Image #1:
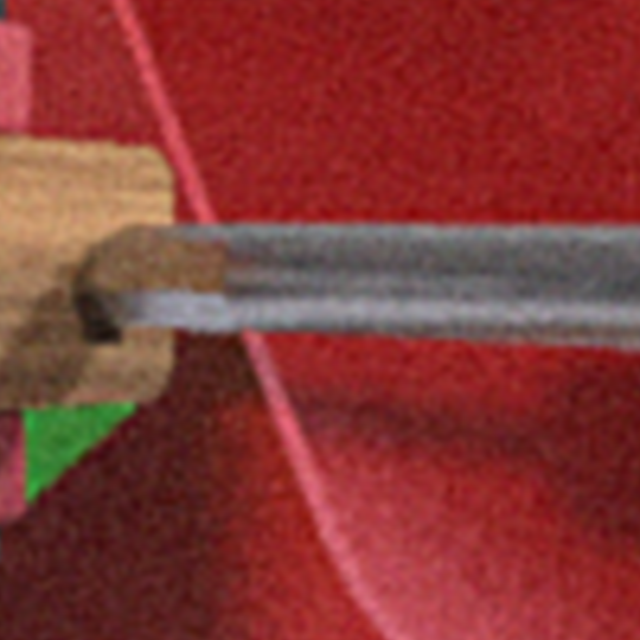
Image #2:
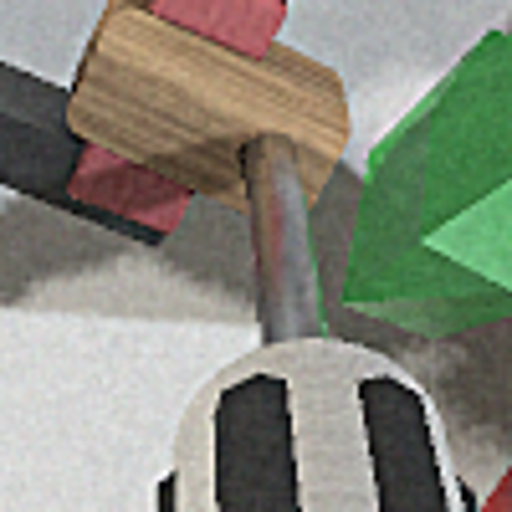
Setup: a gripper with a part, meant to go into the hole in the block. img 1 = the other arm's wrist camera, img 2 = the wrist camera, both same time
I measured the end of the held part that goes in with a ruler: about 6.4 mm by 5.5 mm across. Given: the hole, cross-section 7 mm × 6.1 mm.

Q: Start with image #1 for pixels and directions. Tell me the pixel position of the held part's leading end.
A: x=115, y=274
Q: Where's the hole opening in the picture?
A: x=104, y=296
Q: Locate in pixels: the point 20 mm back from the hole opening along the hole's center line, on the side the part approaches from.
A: x=385, y=301
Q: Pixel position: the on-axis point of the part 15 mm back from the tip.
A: x=326, y=279
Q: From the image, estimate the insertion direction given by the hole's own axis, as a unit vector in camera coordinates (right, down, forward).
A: [-0.75, -0.02, 0.66]
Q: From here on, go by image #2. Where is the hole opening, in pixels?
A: x=265, y=161
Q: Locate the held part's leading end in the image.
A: x=271, y=153
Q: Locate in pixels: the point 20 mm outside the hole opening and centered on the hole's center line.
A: x=270, y=220
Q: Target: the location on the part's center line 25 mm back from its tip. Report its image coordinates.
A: x=280, y=233
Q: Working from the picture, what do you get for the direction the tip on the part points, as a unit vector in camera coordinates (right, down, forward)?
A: [0.04, -0.49, 0.87]
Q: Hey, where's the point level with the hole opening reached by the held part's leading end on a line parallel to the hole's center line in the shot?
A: x=270, y=151
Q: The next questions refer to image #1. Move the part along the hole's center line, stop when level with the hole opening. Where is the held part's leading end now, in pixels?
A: x=104, y=274
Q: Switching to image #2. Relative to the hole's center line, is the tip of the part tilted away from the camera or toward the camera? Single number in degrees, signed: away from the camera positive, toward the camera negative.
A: -1
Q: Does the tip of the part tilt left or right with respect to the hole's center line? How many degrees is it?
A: 0°
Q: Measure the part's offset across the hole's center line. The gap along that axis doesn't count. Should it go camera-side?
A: No.
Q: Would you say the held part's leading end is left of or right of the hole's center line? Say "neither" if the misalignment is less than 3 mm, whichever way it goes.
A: neither
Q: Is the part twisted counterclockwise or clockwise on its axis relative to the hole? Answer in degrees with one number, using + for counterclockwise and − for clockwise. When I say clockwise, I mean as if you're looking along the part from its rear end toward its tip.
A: 17
